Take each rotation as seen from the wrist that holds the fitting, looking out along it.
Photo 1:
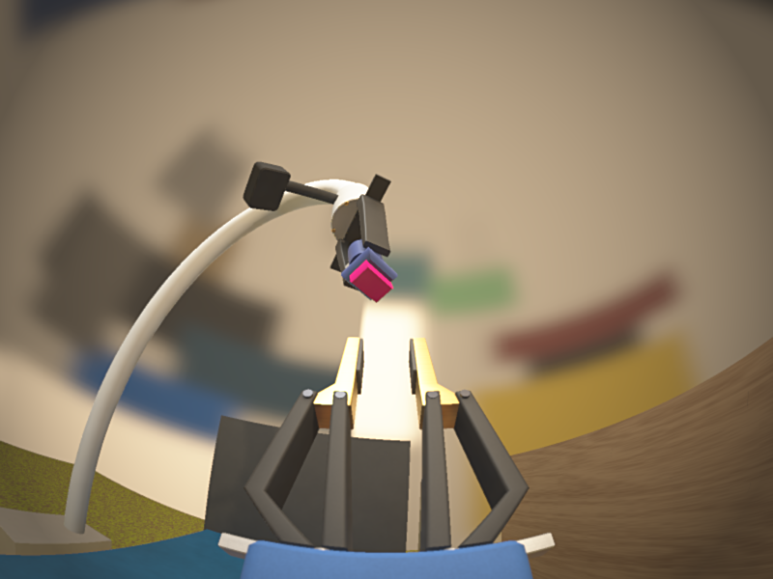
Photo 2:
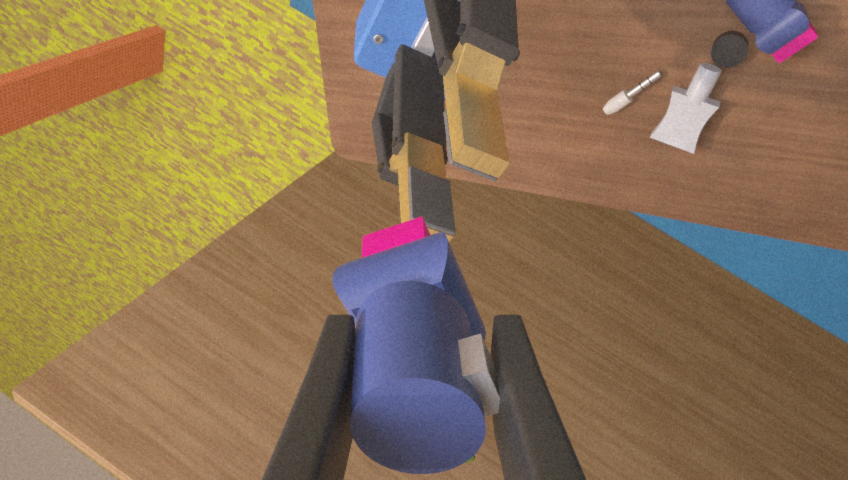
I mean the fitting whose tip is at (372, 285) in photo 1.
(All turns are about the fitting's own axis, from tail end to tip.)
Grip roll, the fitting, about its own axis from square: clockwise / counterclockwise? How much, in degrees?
counterclockwise, 20°
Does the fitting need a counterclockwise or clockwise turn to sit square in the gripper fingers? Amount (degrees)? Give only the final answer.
clockwise, 20°
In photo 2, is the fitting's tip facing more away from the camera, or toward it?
away
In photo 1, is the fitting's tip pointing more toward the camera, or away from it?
toward
